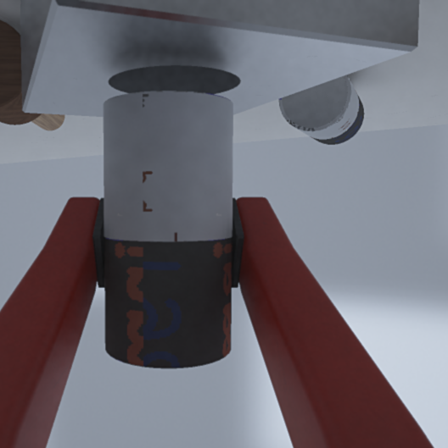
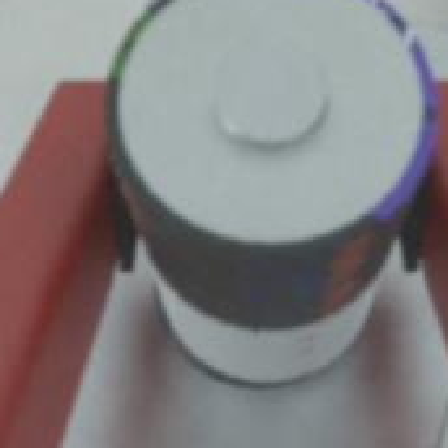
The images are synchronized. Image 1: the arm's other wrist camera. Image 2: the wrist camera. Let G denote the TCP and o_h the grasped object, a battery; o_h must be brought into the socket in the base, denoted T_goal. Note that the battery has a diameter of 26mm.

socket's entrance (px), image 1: [174, 83]
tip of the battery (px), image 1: [168, 104]
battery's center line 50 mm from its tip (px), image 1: [168, 347]
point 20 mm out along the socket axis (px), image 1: [174, 183]
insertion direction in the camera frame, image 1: [0.00, -1.00, -0.06]
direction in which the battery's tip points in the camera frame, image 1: [0.00, -1.00, -0.06]
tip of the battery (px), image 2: [267, 275]
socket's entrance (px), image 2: [257, 283]
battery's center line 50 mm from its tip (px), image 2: [270, 97]
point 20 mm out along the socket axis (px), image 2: [256, 233]
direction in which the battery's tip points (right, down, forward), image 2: [0.00, 0.39, 0.92]
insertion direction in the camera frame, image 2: [0.00, 0.39, 0.92]
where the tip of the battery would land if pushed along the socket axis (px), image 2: [267, 284]
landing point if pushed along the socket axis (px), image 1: [168, 83]
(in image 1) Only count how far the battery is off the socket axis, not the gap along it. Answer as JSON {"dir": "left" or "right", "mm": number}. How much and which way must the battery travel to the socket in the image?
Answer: {"dir": "right", "mm": 1.2}
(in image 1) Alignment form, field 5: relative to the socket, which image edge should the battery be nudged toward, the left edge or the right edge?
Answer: Right edge
